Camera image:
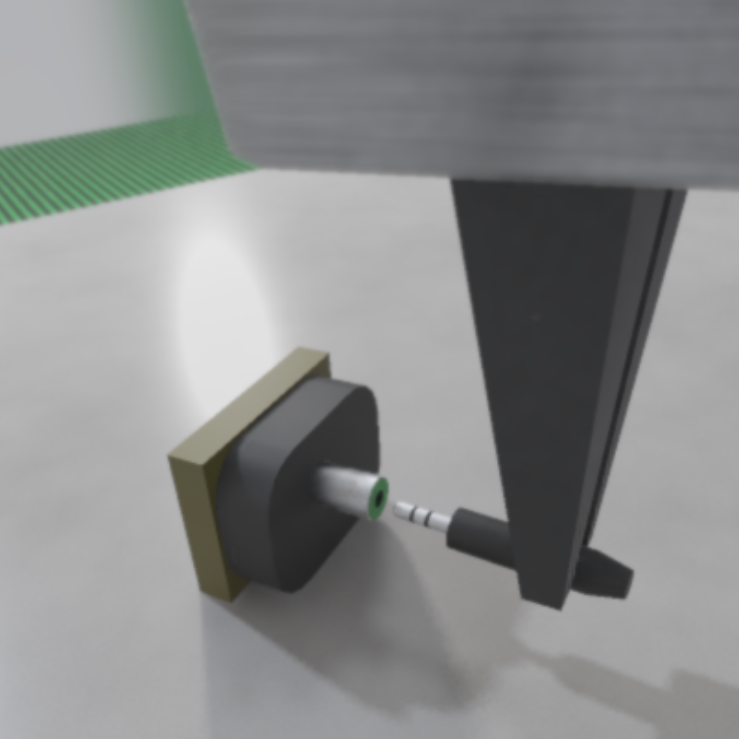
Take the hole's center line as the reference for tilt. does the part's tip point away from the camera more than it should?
yes
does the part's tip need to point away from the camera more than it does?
no
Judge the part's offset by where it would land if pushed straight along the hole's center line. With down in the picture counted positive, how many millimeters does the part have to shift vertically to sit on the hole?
-1.0 mm
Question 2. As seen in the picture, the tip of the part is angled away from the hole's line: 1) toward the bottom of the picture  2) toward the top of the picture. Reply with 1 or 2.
2
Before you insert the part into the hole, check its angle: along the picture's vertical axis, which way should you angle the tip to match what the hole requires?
Down
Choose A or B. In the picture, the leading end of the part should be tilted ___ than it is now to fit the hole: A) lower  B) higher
A
